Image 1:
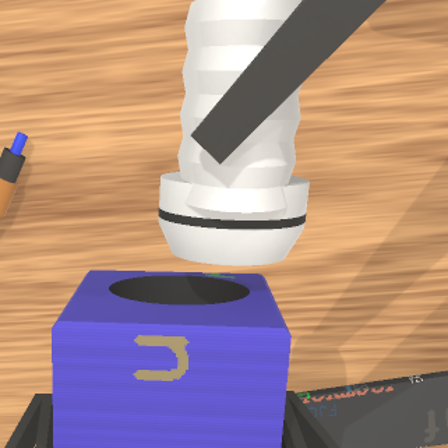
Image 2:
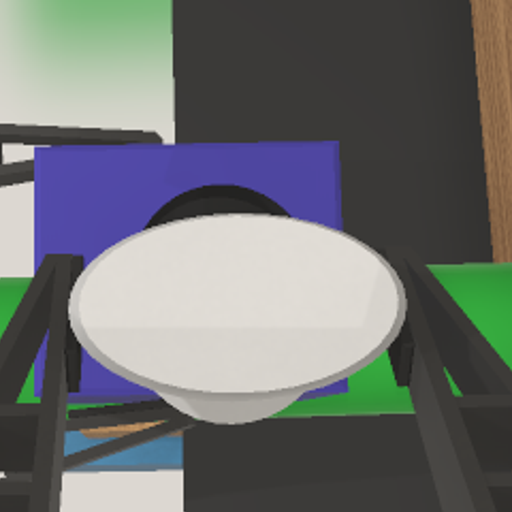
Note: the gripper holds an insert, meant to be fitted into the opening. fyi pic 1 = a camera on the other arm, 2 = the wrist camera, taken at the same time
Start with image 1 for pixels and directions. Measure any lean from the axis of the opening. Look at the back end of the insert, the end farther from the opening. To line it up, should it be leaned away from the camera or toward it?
Away
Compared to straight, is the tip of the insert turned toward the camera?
No
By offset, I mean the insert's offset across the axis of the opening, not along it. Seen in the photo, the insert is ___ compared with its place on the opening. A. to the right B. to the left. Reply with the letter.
A
